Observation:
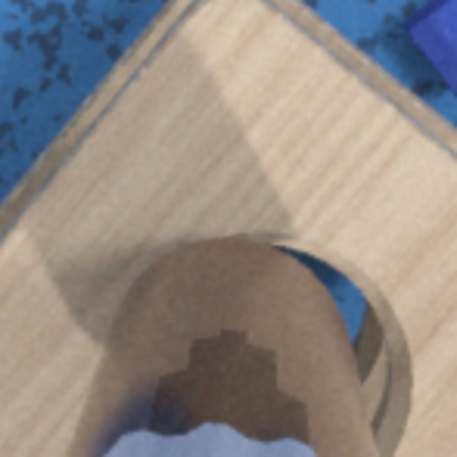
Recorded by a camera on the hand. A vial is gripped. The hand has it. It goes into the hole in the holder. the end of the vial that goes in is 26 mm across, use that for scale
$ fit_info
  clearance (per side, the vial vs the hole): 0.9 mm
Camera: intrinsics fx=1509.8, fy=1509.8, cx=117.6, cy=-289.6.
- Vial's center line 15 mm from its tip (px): (227, 409)
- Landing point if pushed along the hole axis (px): (228, 348)
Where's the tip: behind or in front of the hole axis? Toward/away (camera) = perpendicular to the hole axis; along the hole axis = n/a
In front
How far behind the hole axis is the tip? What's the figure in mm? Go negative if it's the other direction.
-3.6
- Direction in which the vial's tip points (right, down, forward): [0.09, 0.14, 0.99]
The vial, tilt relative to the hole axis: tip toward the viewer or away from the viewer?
Away
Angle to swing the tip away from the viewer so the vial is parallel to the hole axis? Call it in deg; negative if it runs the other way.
-7.4
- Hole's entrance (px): (264, 379)
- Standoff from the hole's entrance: 3.9 mm
